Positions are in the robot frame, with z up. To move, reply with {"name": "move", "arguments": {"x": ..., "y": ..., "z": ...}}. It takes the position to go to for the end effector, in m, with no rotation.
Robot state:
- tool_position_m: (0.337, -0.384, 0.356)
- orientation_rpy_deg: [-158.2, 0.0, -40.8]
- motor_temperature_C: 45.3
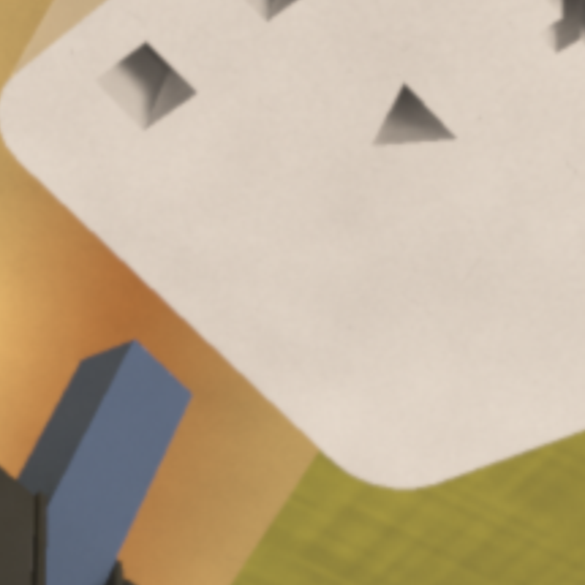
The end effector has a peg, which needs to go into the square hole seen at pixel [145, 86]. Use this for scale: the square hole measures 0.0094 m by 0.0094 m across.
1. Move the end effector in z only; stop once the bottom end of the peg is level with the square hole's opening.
{"name": "move", "arguments": {"x": 0.337, "y": -0.384, "z": 0.315}}
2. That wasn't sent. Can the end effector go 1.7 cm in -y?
{"name": "move", "arguments": {"x": 0.337, "y": -0.401, "z": 0.356}}
